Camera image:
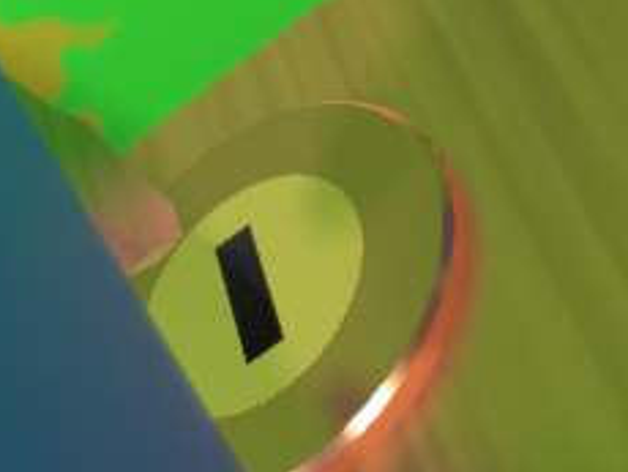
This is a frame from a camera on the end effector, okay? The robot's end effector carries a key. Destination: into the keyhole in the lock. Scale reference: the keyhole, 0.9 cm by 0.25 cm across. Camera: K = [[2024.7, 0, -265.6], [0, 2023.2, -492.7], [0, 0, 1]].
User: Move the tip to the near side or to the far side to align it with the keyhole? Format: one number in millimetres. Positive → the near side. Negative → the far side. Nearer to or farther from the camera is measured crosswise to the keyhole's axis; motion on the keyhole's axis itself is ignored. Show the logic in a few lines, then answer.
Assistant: Tip at (165, 233), keyhole at (248, 292)
Gap along the axis ≈ 7.0 mm
Pushed straight in, it lands at (254, 316)
Its miss has a component of 20.2 px to the near side
Scale that way ≈ 12.36 px/mm
Offset = 20.2 / 12.36 = 1.6 mm
Answer: -1.6

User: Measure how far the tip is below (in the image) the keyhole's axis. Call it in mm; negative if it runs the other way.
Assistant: 0.7

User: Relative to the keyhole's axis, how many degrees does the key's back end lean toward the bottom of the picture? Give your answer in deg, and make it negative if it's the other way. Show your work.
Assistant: Tip at (165, 233)
10 mm back along its center line: (17, 135)
If it were straight, that would be at (34, 110)
The difference has a component of 29.6 px toward the bottom of the picture
At about 20.14 px/mm, that's 29.6 / 20.14 = 1.5 mm
Its back end leans asin(1.5 / 10) = 9° that way, so its tip points toward the top of the picture
Answer: 9

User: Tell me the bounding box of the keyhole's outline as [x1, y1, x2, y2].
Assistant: [214, 223, 285, 366]

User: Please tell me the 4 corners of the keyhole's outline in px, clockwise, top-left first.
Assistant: (214, 248), (249, 223), (285, 339), (247, 366)
